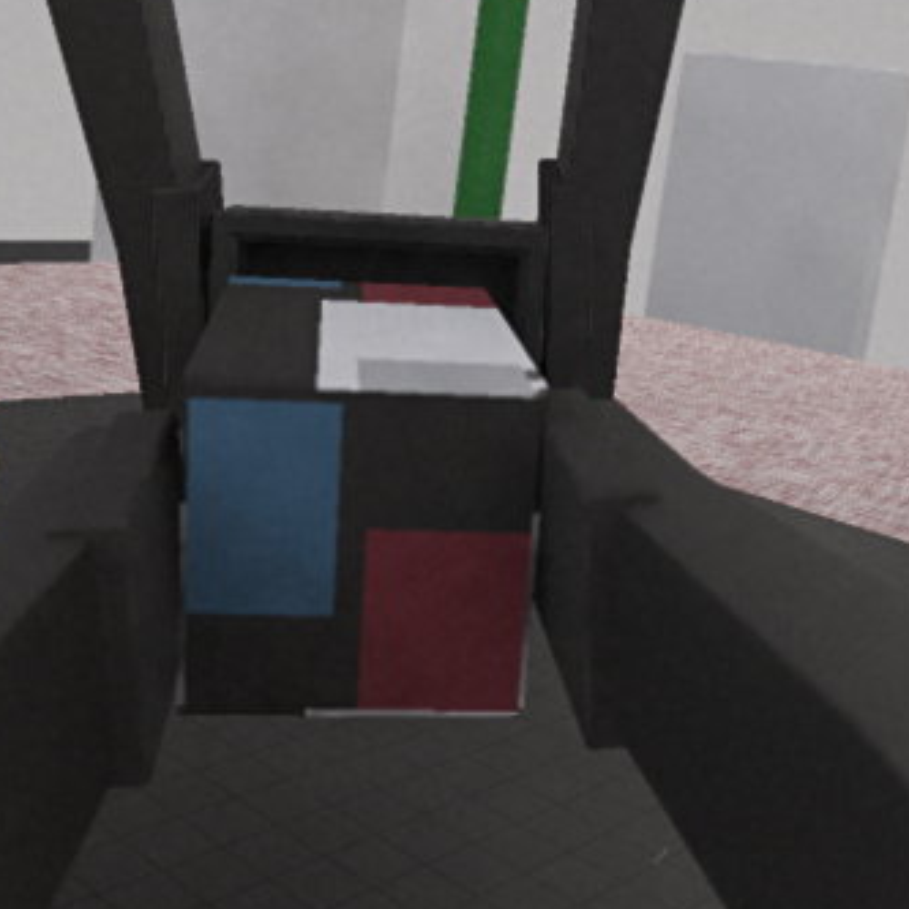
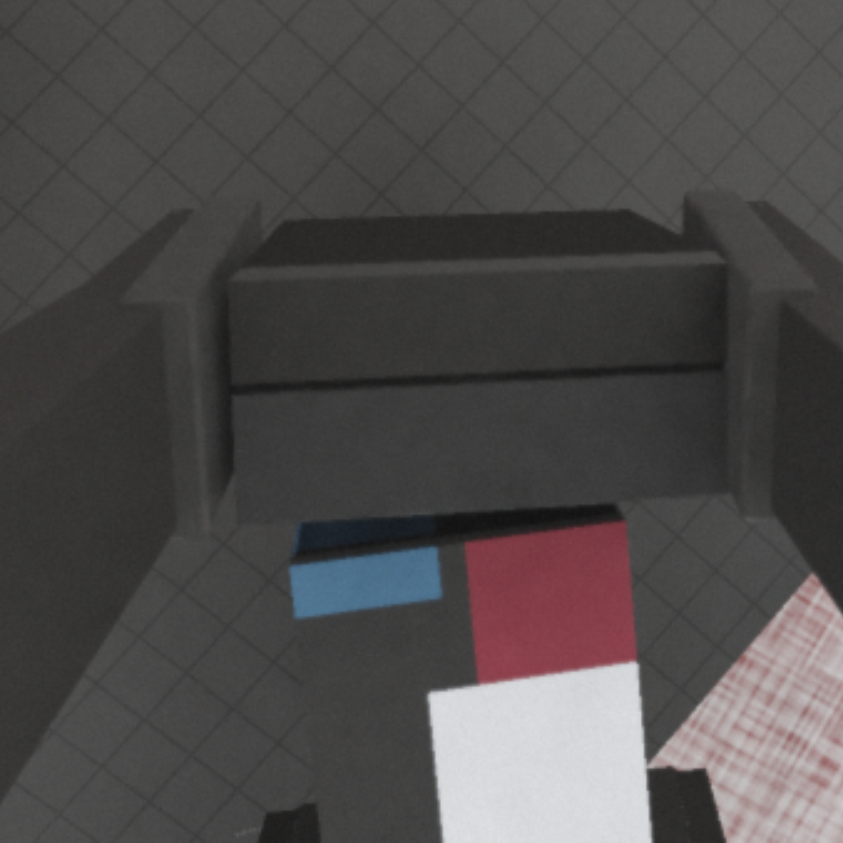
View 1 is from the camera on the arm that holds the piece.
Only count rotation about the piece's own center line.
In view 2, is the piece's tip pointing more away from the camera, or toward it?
Toward
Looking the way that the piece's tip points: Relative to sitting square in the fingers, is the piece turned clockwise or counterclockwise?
Clockwise
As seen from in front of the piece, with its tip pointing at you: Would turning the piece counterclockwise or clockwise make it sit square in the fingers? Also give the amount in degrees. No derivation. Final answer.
5.4° clockwise
